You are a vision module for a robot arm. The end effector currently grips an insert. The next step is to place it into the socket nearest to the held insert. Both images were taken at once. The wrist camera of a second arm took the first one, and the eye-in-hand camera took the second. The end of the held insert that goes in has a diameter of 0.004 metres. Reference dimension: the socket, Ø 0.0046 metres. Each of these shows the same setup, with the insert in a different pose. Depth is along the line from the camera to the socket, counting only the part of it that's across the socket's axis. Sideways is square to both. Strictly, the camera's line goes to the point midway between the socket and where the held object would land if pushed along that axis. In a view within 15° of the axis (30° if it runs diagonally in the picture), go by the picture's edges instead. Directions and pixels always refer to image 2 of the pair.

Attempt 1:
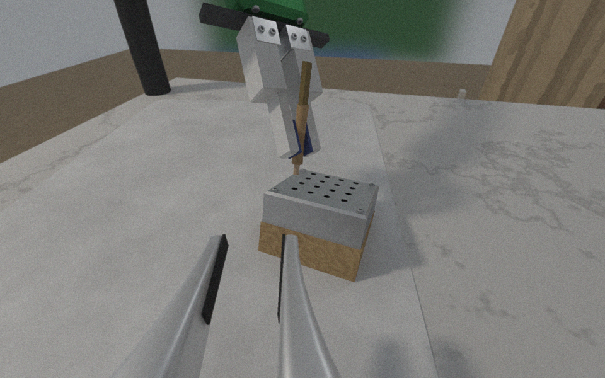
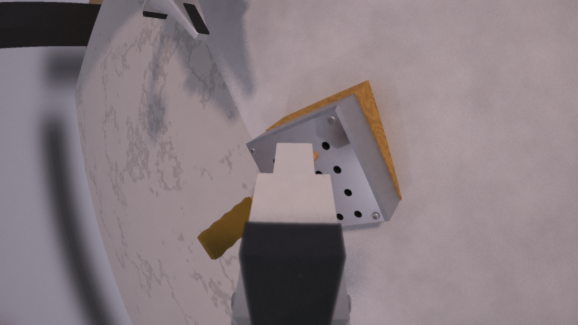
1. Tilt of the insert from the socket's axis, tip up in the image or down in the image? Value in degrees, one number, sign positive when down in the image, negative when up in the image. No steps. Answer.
0
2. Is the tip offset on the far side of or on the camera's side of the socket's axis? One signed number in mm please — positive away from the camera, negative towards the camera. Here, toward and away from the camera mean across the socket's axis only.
0
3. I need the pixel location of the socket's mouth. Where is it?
[325, 145]
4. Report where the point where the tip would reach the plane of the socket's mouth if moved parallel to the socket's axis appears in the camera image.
[325, 145]
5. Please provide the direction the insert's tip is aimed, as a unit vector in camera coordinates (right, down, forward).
[0.54, -0.43, 0.72]

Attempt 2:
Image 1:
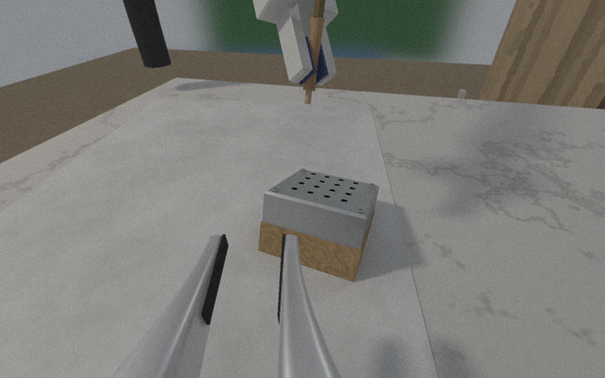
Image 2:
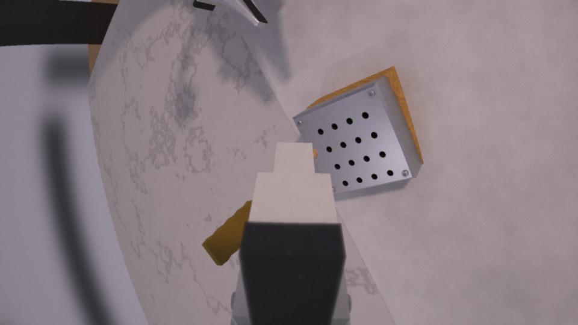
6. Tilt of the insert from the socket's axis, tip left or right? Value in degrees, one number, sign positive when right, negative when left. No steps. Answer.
-2
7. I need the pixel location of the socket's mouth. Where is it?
[365, 115]
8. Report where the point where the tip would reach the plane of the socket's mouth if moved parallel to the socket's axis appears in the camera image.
[359, 114]
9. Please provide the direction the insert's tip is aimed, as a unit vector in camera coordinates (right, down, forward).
[0.52, -0.48, 0.71]

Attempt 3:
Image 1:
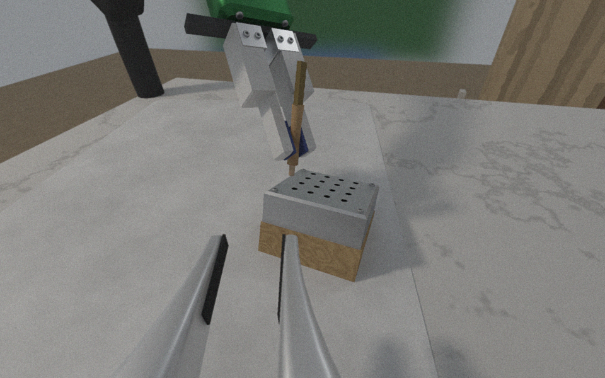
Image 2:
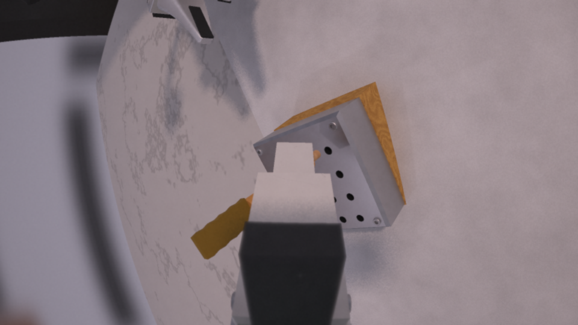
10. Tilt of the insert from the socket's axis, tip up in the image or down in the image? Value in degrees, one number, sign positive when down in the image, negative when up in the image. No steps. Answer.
0
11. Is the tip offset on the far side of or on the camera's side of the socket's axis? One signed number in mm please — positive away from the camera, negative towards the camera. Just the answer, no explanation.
-3
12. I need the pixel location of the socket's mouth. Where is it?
[328, 150]
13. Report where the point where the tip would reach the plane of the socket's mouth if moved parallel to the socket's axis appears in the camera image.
[328, 144]
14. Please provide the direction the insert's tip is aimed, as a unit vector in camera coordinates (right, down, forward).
[0.60, -0.46, 0.65]
